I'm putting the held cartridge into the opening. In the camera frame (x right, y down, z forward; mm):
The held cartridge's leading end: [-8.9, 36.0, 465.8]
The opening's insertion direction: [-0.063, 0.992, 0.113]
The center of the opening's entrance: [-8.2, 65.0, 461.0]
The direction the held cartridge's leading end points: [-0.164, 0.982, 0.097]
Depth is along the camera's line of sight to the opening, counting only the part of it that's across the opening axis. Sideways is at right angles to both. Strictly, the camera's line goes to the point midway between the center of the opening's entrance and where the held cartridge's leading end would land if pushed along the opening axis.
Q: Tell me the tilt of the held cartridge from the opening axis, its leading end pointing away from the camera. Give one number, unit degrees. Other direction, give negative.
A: -0.8

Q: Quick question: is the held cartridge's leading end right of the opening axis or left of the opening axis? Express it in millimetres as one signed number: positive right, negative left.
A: -2

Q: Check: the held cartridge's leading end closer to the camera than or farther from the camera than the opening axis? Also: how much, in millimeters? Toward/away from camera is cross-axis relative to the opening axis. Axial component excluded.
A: farther, 8 mm

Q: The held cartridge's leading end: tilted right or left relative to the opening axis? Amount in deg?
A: left, 5.8°
